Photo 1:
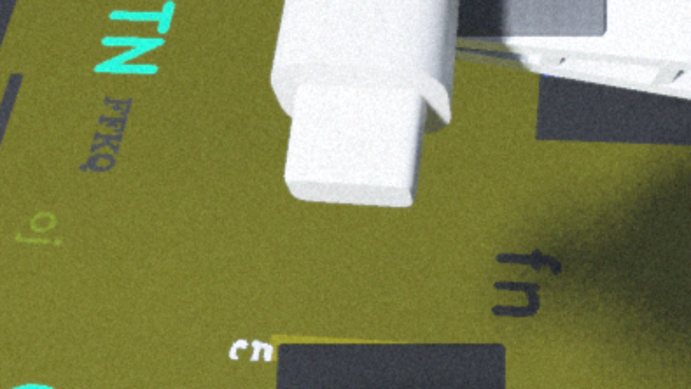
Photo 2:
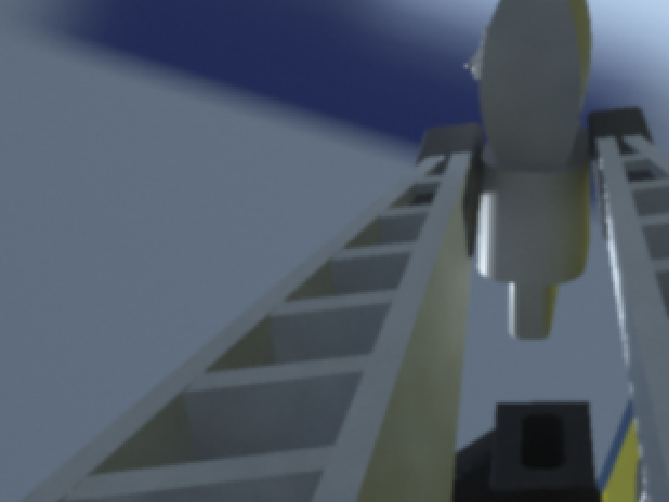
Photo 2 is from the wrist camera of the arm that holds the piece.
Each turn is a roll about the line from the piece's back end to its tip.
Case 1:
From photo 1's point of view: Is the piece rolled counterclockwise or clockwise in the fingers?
counterclockwise
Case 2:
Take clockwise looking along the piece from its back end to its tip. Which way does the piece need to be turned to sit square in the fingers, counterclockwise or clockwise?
counterclockwise
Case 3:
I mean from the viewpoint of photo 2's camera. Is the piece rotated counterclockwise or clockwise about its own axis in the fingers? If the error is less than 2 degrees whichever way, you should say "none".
clockwise
